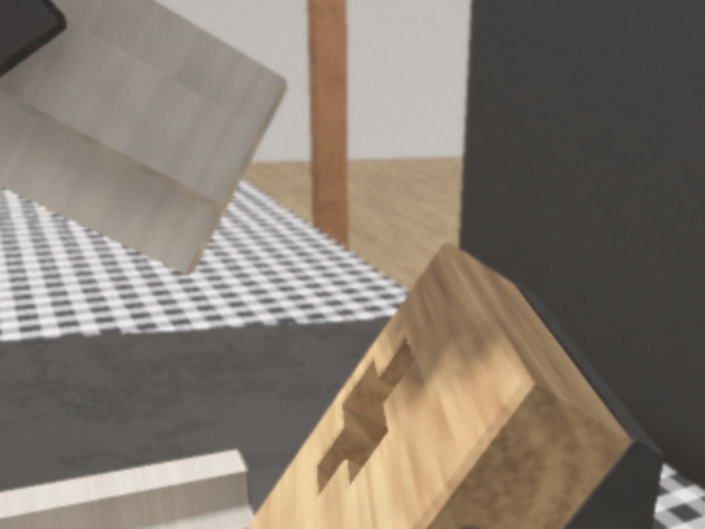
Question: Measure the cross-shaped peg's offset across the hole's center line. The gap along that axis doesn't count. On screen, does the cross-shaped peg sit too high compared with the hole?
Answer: Yes
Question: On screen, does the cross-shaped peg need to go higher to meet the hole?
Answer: No
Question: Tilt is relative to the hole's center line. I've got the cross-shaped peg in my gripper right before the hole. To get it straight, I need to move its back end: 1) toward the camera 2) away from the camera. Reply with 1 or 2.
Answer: 1
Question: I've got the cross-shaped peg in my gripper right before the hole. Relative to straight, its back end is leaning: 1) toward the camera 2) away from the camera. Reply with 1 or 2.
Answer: 2
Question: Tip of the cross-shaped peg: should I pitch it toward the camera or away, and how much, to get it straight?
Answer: Away, 2.6°
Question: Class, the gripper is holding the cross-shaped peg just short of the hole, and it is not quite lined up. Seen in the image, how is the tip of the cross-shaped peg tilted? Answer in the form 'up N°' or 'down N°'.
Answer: up 3.3°
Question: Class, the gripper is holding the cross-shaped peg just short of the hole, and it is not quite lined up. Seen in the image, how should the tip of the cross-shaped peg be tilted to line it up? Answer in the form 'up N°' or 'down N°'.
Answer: down 3.3°
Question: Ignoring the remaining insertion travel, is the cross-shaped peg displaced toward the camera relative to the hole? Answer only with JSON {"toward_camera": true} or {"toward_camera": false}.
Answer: {"toward_camera": true}
